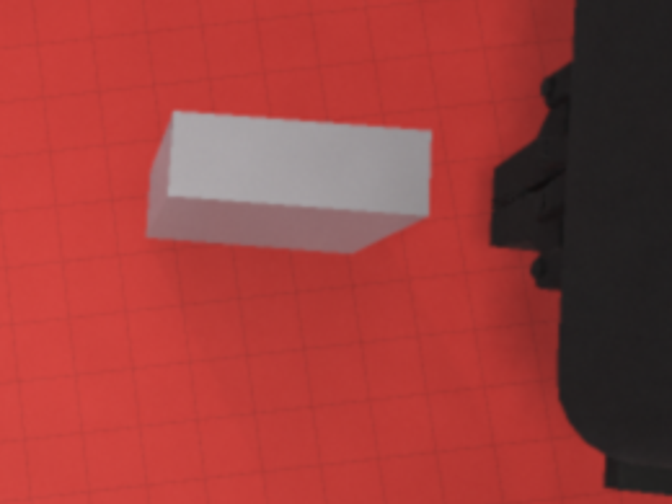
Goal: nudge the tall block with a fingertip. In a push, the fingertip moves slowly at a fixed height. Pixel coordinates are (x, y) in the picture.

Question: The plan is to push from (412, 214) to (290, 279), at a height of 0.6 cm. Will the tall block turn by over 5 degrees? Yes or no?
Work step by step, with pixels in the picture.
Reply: In the picture, it goes mostly left.
The center of mass is at (272, 190). Projected to the push's height, it's at (254, 207).
The push's line passes below the center of mass.
Pushing left, below the center of mass, turns it clockwise.
Answer: Yes
